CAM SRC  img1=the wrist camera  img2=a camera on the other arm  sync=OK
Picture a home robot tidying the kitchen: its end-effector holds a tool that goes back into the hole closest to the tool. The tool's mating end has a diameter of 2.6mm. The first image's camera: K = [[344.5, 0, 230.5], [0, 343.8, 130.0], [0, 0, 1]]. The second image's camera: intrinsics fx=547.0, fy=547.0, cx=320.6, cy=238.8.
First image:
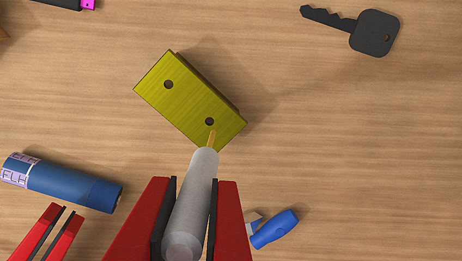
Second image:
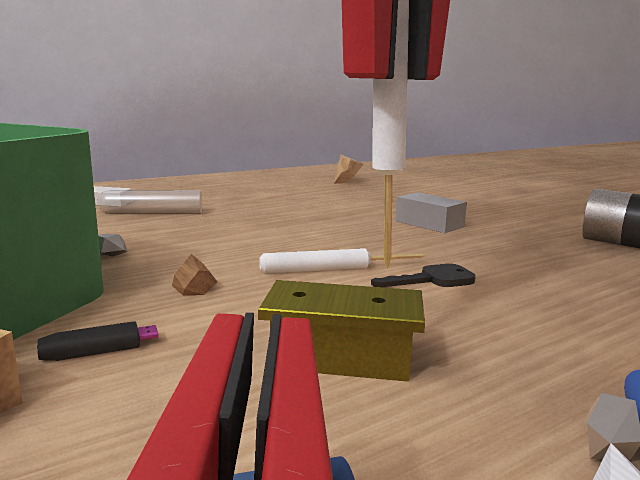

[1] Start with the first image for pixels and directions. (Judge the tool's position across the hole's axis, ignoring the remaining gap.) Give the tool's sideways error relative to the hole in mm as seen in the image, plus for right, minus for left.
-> +3 mm
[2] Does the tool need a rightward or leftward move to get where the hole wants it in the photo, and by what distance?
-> Leftward, 3 mm
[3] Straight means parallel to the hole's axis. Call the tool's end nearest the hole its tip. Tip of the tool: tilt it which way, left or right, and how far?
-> 3° to the left
